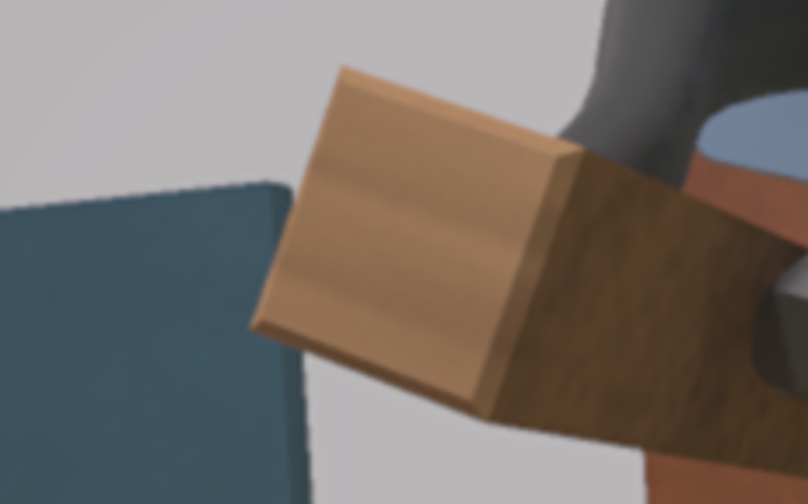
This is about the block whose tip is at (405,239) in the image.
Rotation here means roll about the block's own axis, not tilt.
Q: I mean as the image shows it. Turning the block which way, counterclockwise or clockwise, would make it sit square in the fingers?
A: counterclockwise
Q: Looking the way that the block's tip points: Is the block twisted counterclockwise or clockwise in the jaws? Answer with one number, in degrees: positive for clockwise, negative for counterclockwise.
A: -5.8
